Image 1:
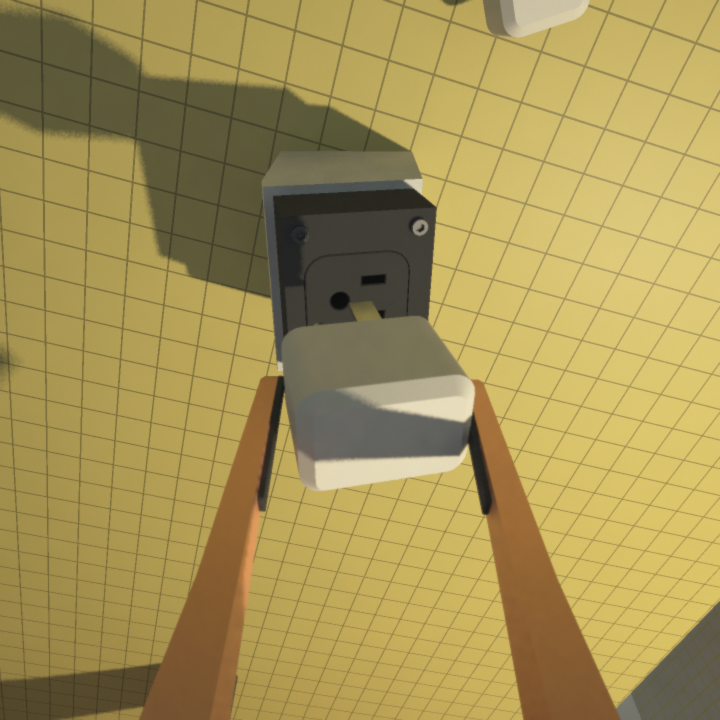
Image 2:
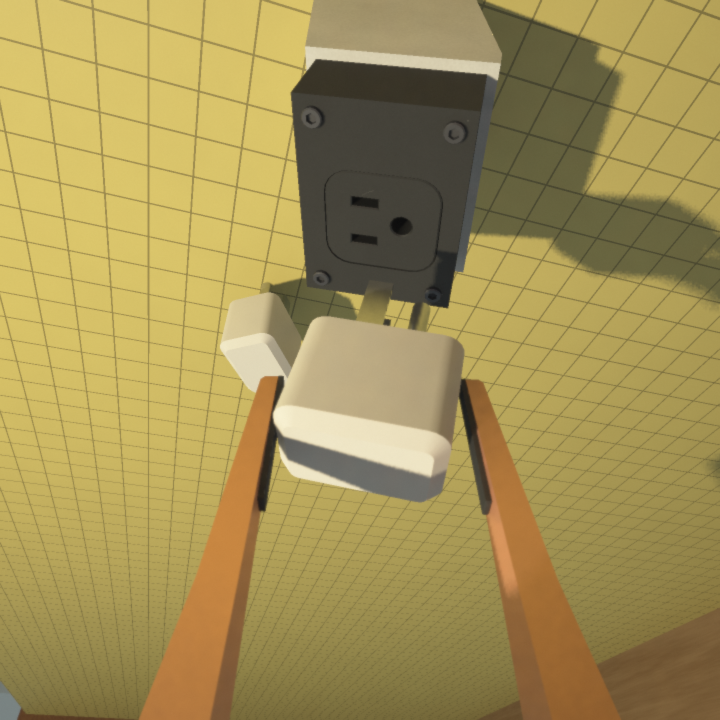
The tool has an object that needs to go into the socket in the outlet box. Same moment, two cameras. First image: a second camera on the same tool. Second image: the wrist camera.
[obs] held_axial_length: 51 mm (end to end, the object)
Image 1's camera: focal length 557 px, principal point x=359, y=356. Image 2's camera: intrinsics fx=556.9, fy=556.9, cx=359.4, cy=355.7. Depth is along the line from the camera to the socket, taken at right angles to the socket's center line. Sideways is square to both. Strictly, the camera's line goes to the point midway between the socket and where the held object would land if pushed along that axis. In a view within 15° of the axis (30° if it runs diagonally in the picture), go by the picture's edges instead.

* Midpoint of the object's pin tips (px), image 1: x=341, y=326
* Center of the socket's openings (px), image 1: x=357, y=299
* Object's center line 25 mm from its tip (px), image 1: x=361, y=375
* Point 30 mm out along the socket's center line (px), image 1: x=381, y=344
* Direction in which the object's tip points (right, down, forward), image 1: [-0.22, -0.50, 0.84]
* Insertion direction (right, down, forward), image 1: [-0.22, -0.50, 0.84]
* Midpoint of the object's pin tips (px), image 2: x=399, y=304
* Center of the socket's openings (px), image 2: x=381, y=224
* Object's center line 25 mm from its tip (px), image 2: x=381, y=373
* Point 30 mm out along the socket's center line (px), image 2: x=358, y=289
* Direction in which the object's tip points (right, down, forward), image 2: [0.22, -0.72, 0.66]
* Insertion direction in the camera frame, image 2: [0.22, -0.72, 0.66]
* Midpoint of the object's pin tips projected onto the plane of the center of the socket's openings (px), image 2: x=415, y=244
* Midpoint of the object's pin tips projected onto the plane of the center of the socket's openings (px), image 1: x=324, y=287

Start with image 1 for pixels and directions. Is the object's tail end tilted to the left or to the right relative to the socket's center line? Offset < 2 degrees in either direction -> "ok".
ok

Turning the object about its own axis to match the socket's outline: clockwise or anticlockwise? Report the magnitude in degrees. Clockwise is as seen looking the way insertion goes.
0 degrees

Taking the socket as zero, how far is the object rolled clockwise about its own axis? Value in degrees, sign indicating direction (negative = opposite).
0

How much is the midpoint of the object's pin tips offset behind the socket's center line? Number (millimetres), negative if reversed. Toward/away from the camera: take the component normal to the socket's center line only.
-9.0

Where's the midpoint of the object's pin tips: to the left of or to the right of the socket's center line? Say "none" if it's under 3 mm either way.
Left

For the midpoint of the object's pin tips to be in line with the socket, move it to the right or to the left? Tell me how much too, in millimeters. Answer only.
7.8 mm right

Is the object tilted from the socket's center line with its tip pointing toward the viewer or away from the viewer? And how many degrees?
0 degrees

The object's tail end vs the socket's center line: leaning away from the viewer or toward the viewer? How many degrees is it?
0 degrees
